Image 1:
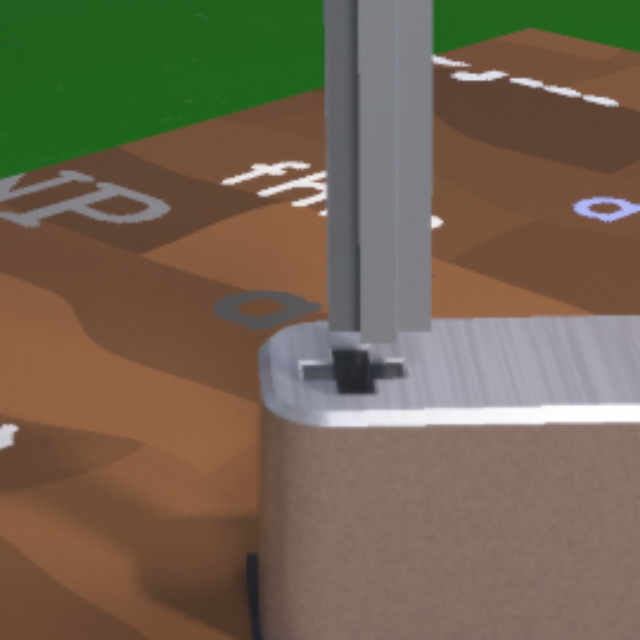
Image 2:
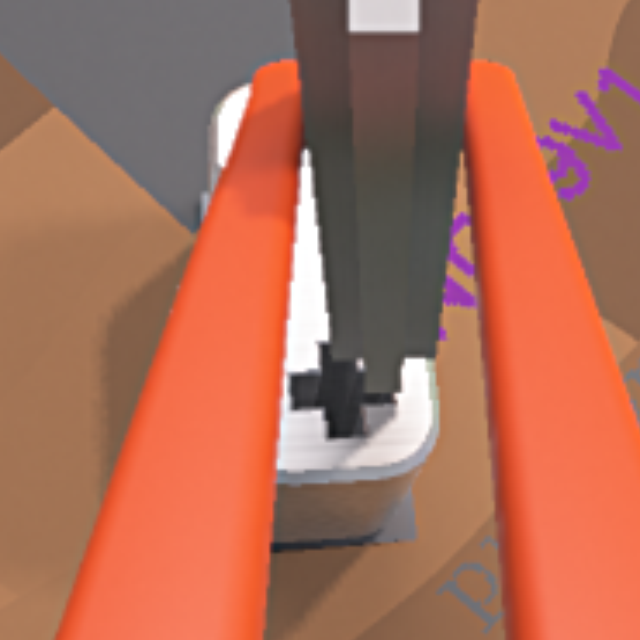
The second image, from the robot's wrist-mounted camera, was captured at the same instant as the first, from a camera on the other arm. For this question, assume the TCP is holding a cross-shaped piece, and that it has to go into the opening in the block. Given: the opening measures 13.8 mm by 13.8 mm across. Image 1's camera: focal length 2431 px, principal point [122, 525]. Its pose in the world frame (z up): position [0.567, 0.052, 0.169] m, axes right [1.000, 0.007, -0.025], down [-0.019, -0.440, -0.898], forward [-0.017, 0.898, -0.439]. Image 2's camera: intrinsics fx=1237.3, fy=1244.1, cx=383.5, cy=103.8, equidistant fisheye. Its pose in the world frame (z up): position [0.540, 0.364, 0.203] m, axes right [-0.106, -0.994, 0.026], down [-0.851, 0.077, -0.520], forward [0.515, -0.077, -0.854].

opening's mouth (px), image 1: [353, 369]
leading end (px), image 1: [379, 325]
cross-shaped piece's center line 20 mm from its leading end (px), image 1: [379, 179]
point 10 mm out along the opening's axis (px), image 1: [355, 303]
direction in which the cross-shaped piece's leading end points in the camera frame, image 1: [0.05, 0.91, 0.41]
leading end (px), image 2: [384, 342]
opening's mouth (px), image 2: [341, 388]
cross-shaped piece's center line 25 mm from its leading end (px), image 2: [384, 270]
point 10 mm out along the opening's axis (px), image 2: [348, 363]
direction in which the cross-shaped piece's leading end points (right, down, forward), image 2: [0.00, 0.50, 0.87]
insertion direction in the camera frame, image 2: [-0.11, 0.53, 0.84]
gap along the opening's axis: 9.1 mm
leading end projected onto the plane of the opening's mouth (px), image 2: [376, 366]
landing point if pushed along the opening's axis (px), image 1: [377, 386]
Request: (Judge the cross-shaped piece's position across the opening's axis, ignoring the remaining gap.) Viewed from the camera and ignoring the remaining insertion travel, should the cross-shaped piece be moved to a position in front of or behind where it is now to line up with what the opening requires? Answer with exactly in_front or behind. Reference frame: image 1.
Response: behind
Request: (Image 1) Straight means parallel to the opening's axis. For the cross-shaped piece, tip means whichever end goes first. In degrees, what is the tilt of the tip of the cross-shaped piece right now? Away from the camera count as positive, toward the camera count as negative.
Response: -7°
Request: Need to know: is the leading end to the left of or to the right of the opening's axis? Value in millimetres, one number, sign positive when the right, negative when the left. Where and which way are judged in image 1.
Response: 3.4
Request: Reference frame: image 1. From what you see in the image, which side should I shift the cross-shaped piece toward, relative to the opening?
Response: The left
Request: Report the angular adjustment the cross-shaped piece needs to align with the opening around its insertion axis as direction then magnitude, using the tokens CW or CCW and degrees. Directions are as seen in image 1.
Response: CCW 6
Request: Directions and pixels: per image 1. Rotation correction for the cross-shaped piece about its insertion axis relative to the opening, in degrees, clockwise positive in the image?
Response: -6
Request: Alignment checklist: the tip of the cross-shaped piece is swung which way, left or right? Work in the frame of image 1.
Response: right
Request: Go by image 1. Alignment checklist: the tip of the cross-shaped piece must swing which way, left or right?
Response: left
